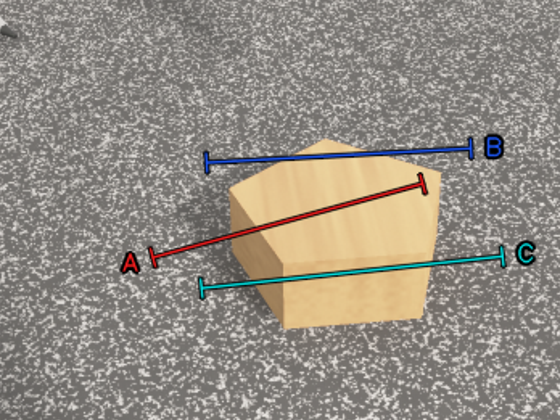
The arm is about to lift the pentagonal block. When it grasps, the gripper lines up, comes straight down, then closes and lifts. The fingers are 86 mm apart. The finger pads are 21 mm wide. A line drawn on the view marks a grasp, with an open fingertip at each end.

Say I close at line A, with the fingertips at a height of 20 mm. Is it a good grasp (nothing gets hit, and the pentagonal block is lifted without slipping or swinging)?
No.
